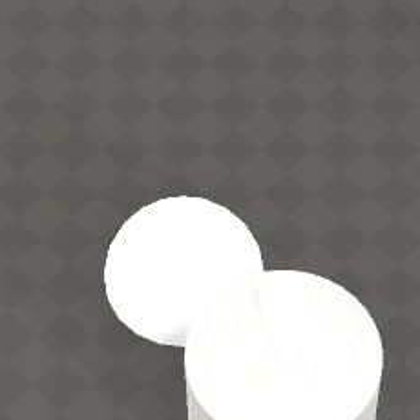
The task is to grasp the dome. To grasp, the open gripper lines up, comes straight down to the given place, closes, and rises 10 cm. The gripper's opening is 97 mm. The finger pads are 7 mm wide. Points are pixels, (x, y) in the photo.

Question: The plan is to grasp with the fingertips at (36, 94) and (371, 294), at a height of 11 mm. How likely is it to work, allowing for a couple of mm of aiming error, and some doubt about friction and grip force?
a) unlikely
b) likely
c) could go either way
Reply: a
